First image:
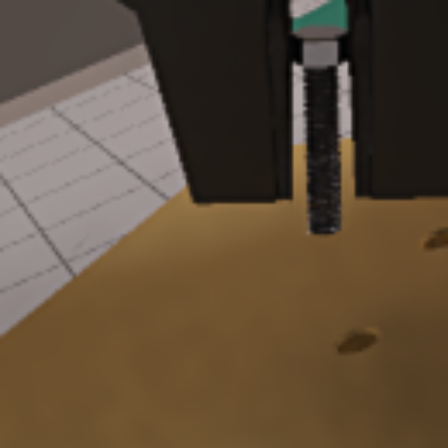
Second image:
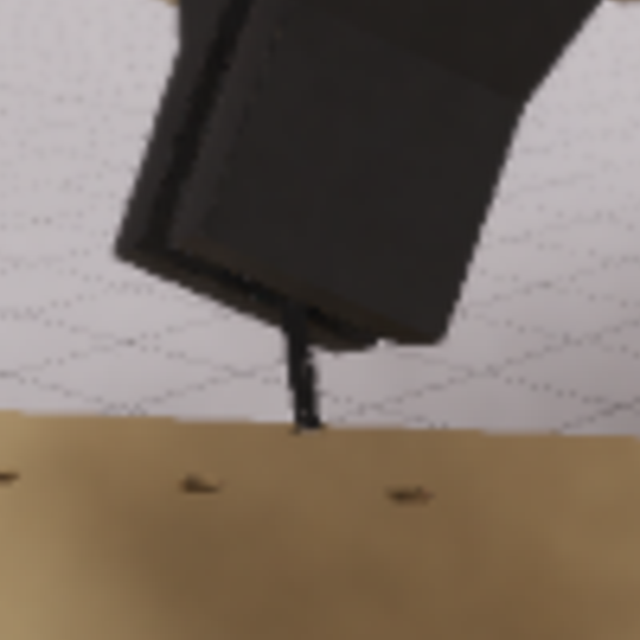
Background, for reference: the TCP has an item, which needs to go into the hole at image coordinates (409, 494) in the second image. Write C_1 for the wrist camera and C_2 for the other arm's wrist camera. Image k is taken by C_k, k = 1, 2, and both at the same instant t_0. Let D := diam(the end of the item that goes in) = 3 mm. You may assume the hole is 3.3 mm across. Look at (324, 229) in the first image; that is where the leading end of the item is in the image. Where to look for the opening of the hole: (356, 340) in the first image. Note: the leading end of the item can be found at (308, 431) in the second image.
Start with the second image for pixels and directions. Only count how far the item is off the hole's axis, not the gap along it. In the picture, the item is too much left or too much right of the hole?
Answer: Too much left
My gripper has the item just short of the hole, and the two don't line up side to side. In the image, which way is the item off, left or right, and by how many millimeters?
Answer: Left, 8 mm
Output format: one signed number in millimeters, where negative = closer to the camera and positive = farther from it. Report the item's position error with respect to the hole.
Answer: -4
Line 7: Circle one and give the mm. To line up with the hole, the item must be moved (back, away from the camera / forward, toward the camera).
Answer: Back, away from the camera, 4 mm
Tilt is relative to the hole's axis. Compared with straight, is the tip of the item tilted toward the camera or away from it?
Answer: The tip is tilted 14.8° toward the camera.
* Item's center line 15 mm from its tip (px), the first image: (320, 54)
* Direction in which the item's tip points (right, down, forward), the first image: [0.06, 0.96, 0.27]
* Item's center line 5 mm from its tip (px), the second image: (300, 365)
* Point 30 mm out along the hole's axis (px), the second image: (408, 114)
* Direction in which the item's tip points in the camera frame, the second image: [0.12, 0.97, -0.22]
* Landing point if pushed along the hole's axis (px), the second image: (309, 511)
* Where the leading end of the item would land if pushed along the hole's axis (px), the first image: (346, 293)
